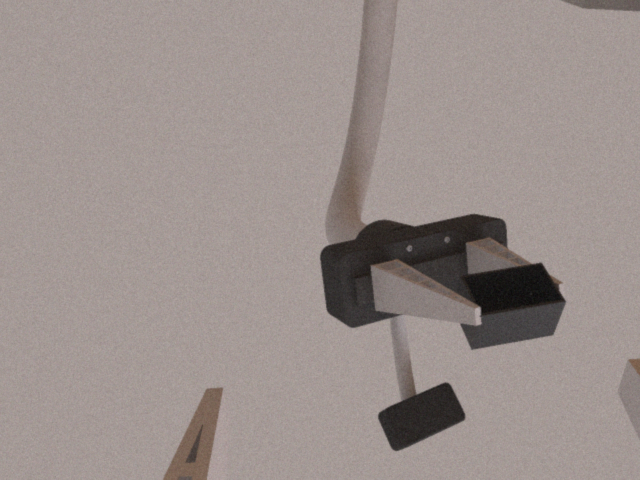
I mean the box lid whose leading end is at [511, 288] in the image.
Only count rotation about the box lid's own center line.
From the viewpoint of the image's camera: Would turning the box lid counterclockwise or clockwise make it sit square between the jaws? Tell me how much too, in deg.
counterclockwise, 12.9°
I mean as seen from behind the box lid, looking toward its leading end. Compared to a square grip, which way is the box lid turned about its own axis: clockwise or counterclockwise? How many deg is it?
counterclockwise, 12.9°
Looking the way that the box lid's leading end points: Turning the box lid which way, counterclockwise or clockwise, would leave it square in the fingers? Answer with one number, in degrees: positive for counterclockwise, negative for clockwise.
-12.9
